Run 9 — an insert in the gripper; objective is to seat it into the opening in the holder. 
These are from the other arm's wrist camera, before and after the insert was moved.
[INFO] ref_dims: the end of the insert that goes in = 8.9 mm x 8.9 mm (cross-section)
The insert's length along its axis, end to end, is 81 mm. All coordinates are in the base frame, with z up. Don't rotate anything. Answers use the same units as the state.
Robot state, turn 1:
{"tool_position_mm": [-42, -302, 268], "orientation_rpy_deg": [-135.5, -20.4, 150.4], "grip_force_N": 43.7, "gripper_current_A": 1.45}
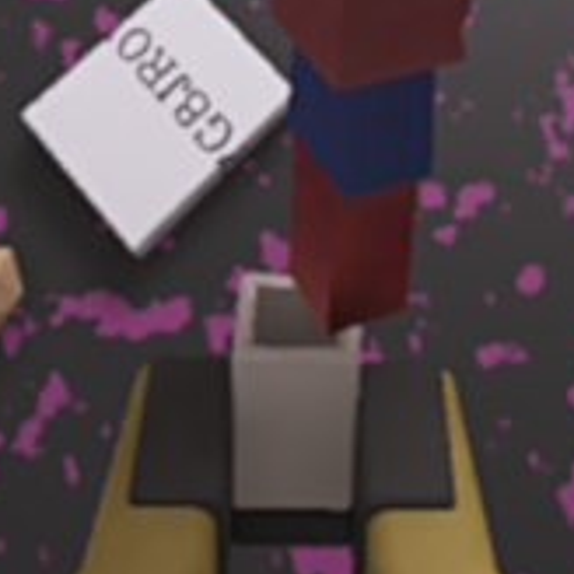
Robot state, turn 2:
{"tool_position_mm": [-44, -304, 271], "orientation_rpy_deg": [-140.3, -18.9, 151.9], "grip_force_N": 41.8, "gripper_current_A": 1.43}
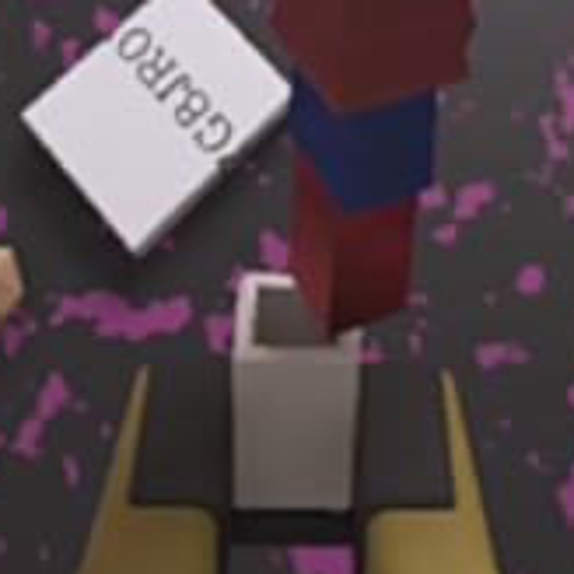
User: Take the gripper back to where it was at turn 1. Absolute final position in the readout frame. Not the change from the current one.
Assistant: [-42, -302, 268]

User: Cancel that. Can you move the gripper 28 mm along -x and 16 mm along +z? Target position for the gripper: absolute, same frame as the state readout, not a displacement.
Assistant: [-72, -304, 287]
